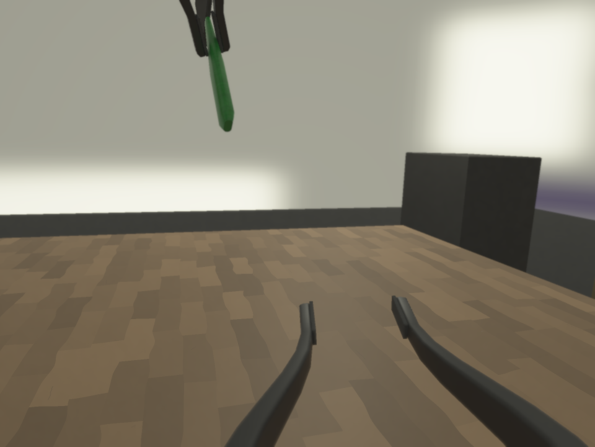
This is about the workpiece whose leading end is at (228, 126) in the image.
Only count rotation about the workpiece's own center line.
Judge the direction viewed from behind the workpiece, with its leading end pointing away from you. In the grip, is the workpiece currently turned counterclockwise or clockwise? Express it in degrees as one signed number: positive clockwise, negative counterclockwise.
-16
